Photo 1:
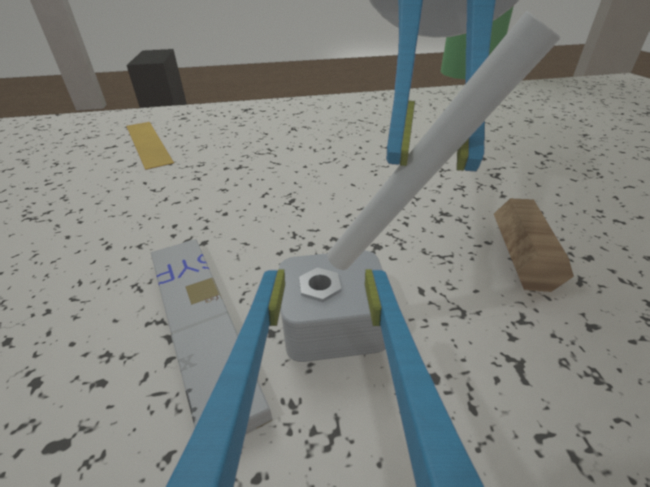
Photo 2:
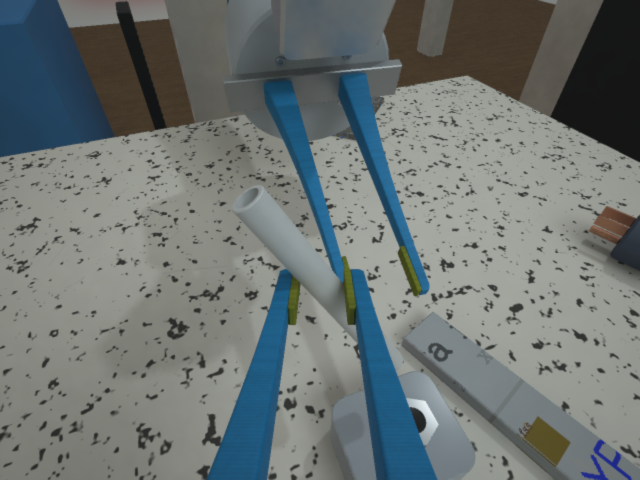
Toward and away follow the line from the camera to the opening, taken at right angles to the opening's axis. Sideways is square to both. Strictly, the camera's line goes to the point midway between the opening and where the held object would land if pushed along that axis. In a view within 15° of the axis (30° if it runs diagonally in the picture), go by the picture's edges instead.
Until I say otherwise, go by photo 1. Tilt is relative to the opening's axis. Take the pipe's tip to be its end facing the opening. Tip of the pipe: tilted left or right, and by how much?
Left by 29.5°
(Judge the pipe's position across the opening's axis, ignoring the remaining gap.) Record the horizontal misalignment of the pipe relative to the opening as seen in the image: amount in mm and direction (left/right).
6.8 mm right
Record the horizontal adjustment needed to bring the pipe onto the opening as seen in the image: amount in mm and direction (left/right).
6.8 mm left
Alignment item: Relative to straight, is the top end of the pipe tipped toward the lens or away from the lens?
The top end is tipped 9.2° toward the lens.
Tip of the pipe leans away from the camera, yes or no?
Yes
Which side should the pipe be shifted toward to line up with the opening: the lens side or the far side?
the far side
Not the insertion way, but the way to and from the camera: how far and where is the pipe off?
12.8 mm too close to the camera
